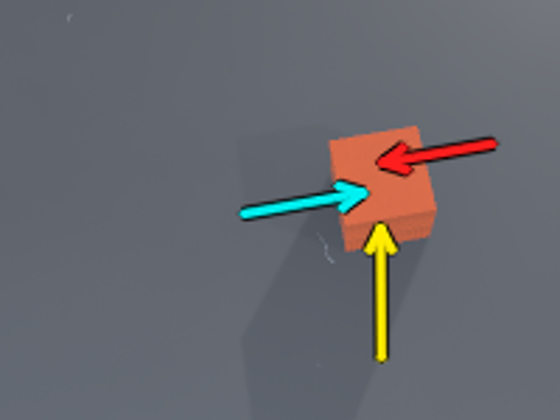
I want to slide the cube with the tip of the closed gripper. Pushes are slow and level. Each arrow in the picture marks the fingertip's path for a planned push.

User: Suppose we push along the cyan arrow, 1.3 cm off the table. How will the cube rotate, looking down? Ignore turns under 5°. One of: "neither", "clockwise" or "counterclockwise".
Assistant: neither
